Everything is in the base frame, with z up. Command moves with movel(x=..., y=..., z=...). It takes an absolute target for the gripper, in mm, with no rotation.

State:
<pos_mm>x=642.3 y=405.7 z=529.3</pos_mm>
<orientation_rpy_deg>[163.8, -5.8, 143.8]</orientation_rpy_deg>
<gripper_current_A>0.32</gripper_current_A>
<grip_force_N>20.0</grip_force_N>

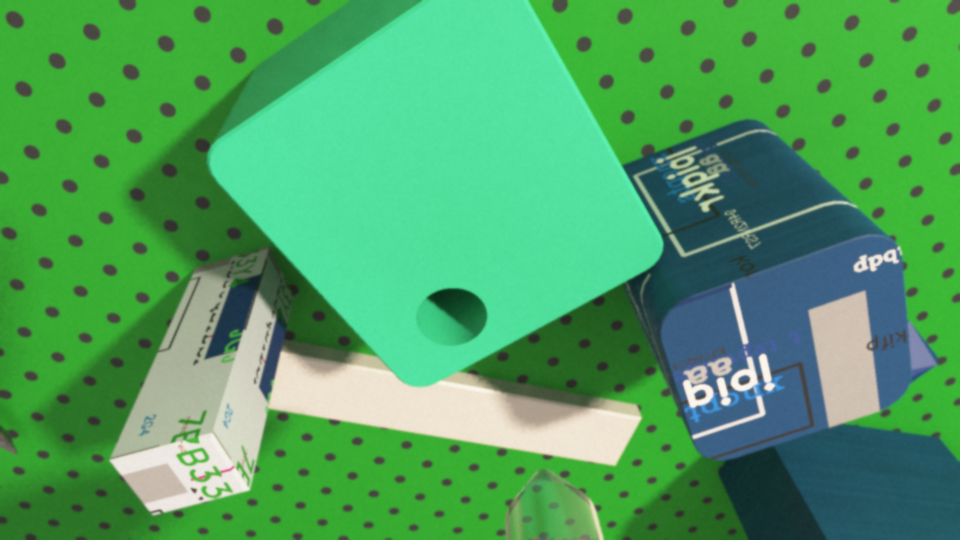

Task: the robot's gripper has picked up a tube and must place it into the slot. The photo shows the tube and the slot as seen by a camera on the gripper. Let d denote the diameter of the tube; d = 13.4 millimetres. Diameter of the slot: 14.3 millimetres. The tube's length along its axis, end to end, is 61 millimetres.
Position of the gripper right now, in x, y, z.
x=642.3 y=405.7 z=529.3

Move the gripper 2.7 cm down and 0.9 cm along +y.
movel(x=642.3, y=414.7, z=502.3)
